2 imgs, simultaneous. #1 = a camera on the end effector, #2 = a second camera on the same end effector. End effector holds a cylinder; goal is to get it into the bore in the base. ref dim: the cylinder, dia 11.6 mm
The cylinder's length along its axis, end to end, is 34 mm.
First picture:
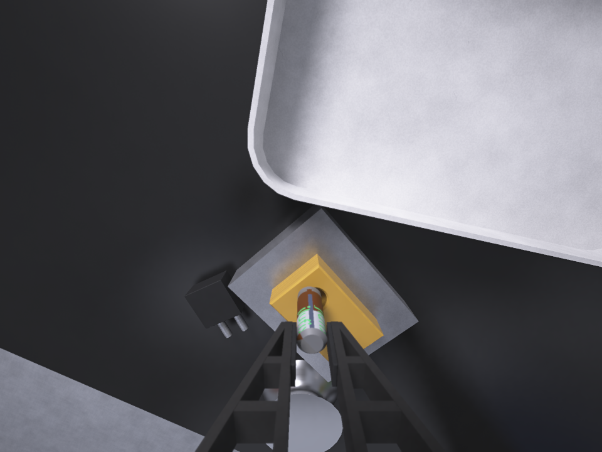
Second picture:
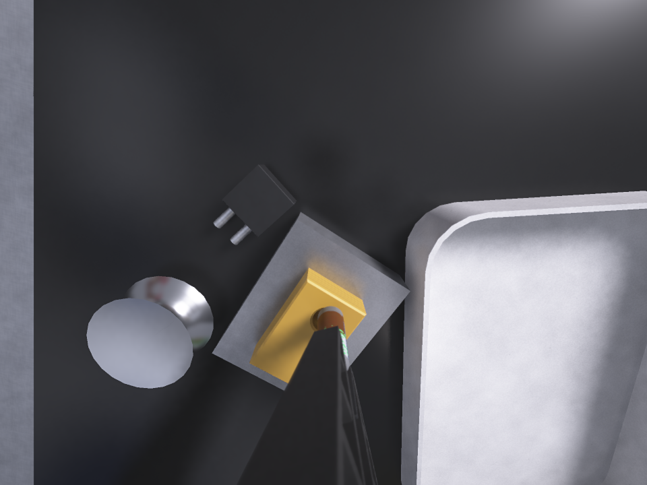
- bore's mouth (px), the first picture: [314, 300]
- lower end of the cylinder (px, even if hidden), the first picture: [309, 295]
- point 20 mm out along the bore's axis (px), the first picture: [316, 326]
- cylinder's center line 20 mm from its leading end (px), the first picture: [310, 320]
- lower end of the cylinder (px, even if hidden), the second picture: [330, 315]
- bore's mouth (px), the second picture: [325, 321]
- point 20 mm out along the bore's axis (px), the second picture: [326, 349]
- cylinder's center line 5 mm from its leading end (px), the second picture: [330, 321]
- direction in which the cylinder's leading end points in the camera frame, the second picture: [0.00, -0.27, 0.96]
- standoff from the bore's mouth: 0.1 mm
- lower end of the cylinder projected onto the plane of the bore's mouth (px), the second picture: [330, 315]
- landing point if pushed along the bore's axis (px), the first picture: [309, 295]
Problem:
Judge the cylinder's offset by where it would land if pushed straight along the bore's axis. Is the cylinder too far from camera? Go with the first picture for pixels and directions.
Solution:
No
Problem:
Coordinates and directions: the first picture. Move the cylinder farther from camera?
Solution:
Yes
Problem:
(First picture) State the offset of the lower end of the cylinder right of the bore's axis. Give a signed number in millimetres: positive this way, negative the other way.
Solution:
-2.3
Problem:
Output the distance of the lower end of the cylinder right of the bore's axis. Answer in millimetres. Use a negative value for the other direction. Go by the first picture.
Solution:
-2.3
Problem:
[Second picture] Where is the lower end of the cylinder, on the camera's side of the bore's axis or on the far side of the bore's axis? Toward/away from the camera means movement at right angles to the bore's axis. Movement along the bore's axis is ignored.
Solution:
camera's side
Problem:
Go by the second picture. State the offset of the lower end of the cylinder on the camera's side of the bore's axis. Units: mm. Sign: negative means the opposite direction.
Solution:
3.2
